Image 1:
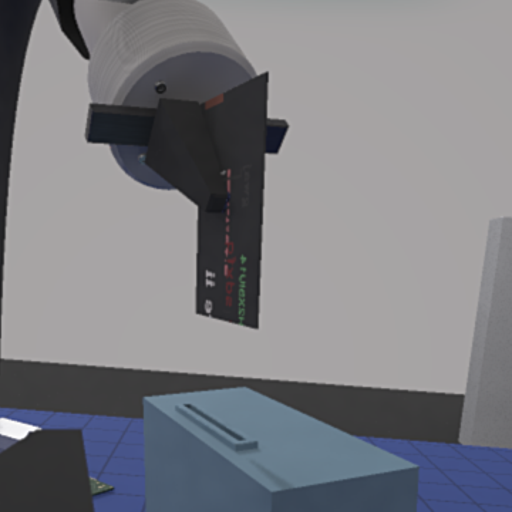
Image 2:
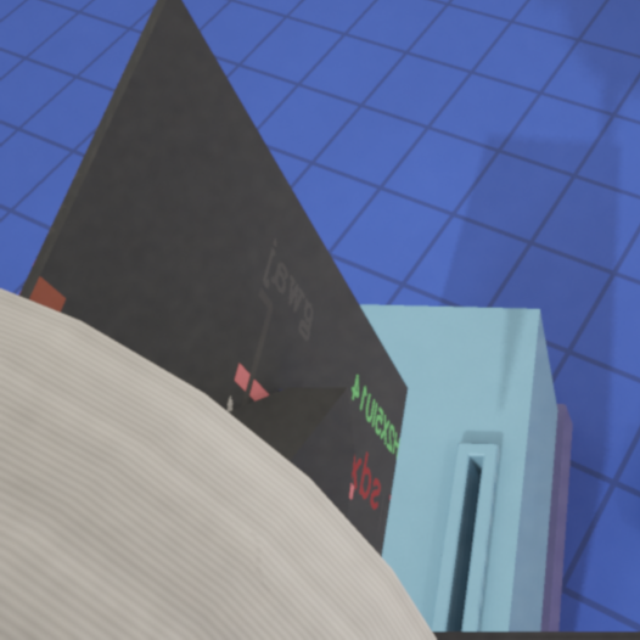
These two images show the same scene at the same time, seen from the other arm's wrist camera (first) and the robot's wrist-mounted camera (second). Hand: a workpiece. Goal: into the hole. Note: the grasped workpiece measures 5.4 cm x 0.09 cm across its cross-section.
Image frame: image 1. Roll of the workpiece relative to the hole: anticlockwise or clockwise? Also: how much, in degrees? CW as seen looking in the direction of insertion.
Anticlockwise, 1.6°
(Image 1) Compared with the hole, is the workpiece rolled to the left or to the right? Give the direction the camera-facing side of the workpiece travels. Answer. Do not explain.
Right
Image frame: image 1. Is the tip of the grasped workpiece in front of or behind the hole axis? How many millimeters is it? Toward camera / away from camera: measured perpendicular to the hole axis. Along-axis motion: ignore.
Behind, 3 mm
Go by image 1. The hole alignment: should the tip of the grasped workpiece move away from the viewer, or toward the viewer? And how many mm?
Toward, 3 mm
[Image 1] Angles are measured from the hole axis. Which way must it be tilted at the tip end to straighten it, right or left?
right
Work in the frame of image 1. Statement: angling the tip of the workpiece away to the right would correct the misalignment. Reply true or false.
true
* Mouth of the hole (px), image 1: (212, 420)
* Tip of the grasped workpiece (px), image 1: (223, 320)
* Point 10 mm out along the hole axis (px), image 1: (212, 396)
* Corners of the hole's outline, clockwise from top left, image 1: (183, 404), (190, 403), (247, 439), (239, 440)
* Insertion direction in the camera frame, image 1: [0.01, 0.98, 0.18]
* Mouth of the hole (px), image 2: (459, 584)
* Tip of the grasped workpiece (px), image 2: (382, 537)
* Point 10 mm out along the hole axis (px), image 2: (450, 573)
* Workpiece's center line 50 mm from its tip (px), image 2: (257, 412)
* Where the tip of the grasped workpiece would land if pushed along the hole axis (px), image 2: (431, 589)
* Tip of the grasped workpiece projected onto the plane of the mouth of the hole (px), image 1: (223, 418)
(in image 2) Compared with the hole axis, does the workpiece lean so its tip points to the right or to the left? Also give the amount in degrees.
Right, 1.5°
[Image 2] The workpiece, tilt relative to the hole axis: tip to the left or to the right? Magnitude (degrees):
Right, 1.5°
